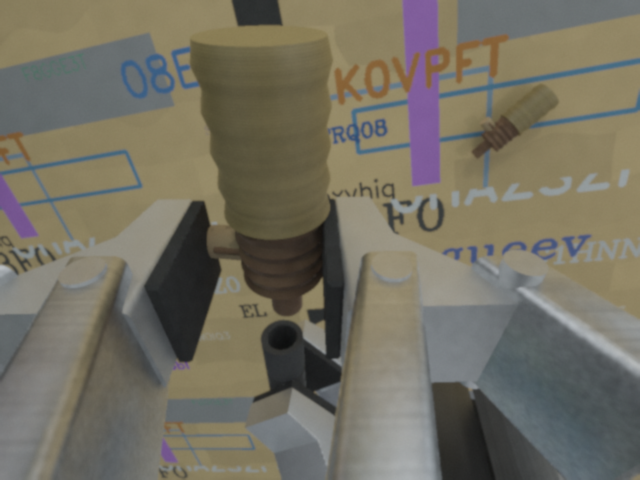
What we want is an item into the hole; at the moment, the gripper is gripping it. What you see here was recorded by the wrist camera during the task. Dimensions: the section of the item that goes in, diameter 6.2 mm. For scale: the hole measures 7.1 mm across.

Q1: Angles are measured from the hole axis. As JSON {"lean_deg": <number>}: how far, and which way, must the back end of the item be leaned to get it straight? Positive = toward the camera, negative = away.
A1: {"lean_deg": -2}
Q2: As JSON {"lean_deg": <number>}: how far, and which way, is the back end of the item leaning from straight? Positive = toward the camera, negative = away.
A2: {"lean_deg": 2}
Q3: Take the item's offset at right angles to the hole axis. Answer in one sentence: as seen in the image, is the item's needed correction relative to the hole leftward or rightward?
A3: Its needed correction is leftward.
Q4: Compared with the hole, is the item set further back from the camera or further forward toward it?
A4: Further forward
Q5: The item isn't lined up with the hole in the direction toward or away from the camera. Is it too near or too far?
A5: Too near
